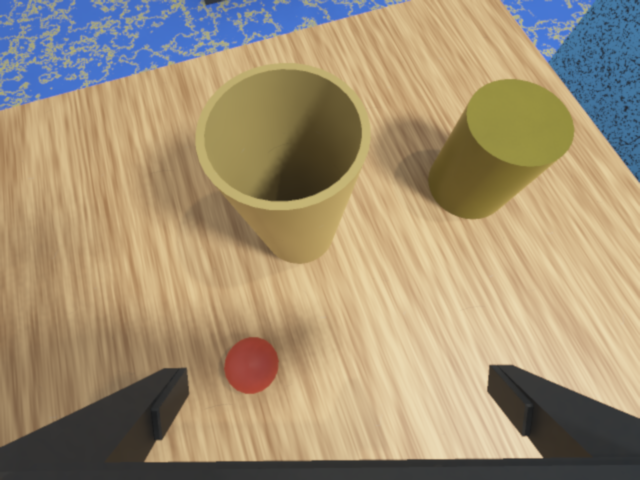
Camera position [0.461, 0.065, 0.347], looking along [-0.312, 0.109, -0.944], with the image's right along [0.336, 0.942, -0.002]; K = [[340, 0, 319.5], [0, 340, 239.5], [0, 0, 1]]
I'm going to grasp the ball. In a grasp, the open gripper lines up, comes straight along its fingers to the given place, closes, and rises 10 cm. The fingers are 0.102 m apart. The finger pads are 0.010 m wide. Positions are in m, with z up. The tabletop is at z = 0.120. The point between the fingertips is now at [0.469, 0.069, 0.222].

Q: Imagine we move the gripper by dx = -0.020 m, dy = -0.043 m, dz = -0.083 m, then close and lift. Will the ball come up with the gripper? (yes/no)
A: yes

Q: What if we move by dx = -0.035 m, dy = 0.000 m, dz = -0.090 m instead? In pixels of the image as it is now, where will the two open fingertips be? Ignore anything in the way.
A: [229, 315] and [393, 313]

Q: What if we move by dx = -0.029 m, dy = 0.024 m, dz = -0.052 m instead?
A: [258, 301] and [454, 299]

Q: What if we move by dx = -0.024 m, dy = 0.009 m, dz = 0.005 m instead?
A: [193, 303] and [483, 300]

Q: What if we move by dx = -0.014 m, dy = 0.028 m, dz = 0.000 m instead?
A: [256, 314] and [537, 311]
